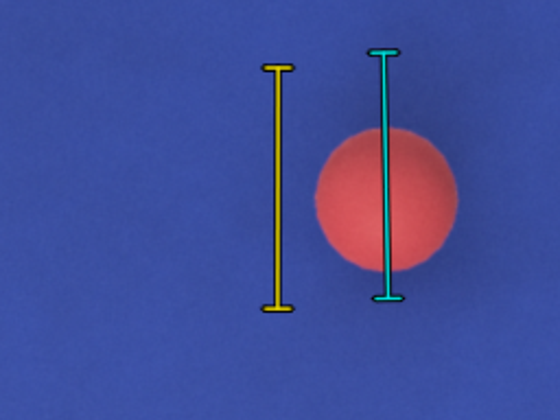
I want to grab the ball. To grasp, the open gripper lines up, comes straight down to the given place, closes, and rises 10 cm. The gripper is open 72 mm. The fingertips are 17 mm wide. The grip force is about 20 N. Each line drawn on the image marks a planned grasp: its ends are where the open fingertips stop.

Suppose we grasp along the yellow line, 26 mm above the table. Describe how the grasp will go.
The fingers miss it, and close on air.
